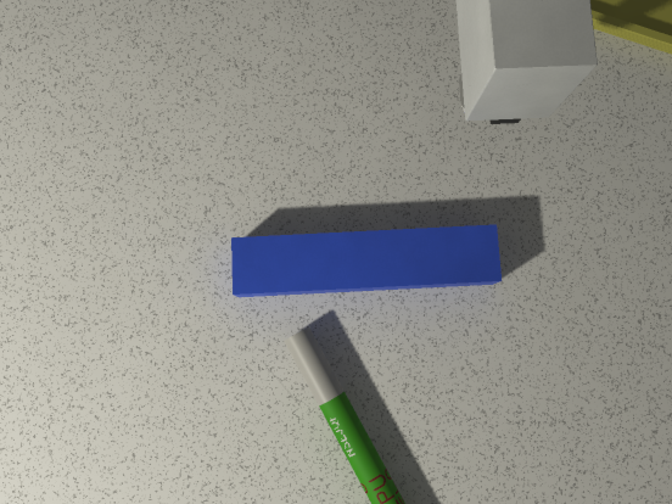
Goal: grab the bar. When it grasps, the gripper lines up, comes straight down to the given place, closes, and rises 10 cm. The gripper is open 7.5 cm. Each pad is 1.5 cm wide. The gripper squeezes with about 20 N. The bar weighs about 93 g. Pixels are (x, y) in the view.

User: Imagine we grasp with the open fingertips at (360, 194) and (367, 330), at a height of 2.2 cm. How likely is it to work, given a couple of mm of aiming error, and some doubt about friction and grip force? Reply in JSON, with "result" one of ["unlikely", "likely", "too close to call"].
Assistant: {"result": "too close to call"}
